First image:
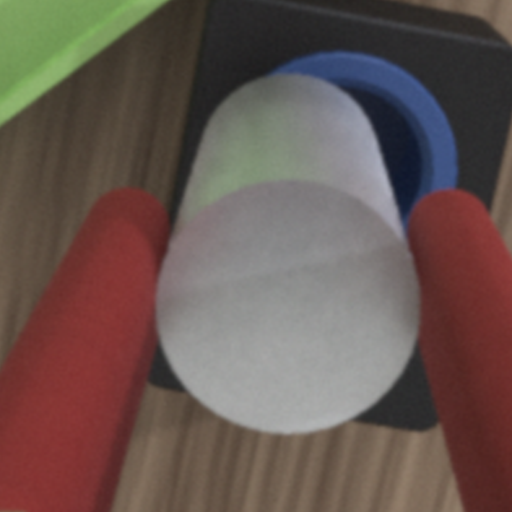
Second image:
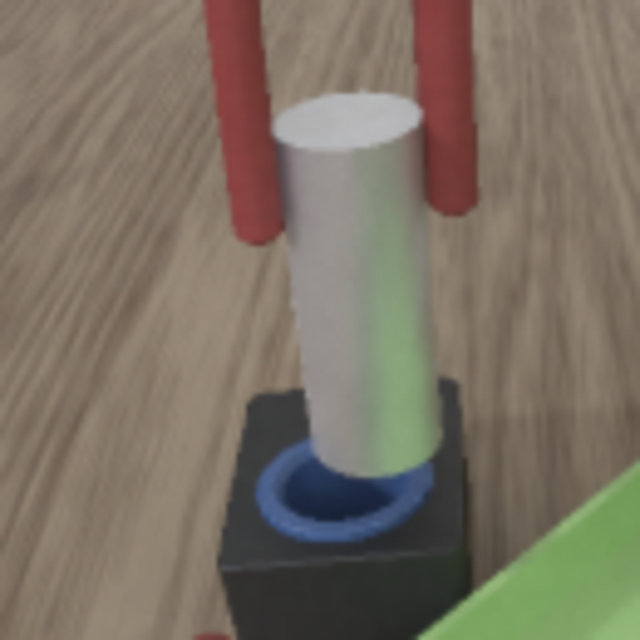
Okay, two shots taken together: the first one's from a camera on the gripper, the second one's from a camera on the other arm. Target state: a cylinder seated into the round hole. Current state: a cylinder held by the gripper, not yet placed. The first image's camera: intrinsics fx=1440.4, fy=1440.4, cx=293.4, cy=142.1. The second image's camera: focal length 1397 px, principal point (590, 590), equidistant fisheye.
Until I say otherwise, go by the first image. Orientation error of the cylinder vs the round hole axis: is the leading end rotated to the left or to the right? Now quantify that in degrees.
right, 1°
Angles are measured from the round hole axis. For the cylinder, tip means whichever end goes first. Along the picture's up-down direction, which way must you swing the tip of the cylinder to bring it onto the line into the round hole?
Upward
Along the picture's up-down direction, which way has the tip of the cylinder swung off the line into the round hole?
Downward
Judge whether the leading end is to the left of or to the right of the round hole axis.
left
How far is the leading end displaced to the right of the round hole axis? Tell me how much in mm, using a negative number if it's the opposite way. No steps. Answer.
-7.3
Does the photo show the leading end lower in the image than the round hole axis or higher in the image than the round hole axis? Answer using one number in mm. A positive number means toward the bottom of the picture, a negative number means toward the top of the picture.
-4.1
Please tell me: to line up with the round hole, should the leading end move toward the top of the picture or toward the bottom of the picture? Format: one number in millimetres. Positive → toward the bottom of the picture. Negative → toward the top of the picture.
4.1
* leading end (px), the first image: (288, 162)
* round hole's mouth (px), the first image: (338, 172)
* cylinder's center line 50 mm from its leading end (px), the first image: (288, 266)
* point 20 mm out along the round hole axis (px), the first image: (346, 211)
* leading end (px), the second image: (377, 437)
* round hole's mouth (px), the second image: (343, 478)
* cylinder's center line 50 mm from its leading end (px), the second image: (353, 195)
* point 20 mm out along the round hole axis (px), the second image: (329, 390)
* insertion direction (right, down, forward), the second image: [0.03, 0.76, 0.65]
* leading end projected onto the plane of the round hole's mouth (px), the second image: (383, 482)
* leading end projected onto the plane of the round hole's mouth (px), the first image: (287, 144)
